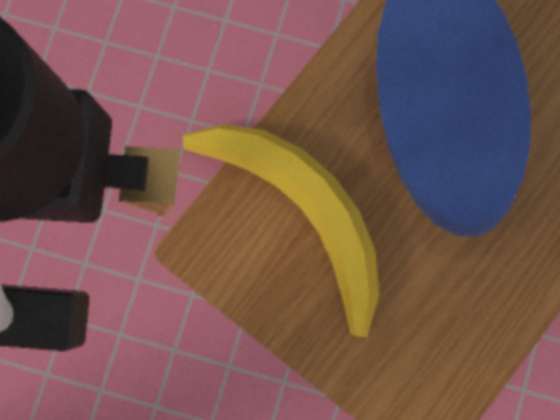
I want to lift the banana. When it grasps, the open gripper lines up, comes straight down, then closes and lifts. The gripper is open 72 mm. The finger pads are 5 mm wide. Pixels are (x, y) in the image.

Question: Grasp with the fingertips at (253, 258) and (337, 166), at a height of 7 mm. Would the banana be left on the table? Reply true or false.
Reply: false
